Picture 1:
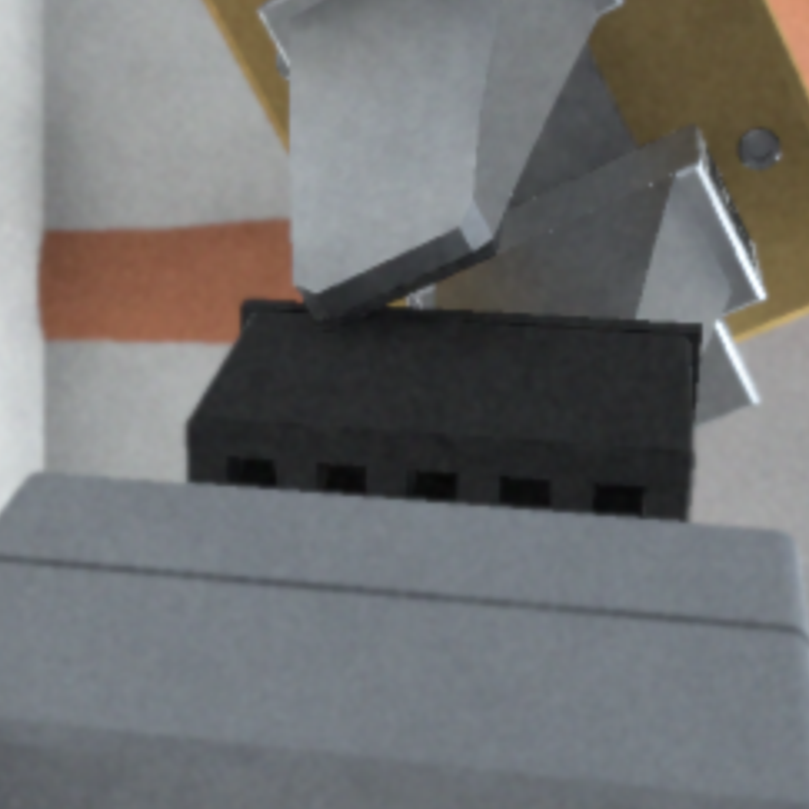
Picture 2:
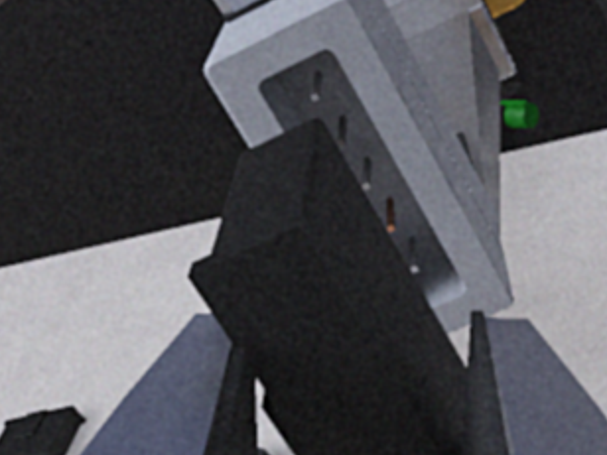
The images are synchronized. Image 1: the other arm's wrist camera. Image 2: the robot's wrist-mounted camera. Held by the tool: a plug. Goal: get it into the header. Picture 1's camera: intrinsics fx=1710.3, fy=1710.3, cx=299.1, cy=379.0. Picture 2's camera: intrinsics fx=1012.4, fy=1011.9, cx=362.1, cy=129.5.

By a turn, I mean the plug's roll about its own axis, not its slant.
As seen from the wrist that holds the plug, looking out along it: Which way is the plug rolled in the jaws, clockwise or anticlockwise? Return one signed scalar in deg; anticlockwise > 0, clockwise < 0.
28.5

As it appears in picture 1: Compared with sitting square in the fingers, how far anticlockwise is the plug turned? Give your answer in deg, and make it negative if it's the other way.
-28.5

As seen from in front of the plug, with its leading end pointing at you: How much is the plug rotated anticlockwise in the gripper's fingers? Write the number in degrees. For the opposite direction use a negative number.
-28.5

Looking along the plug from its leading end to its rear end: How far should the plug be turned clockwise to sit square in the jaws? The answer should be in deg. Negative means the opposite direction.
-28.5
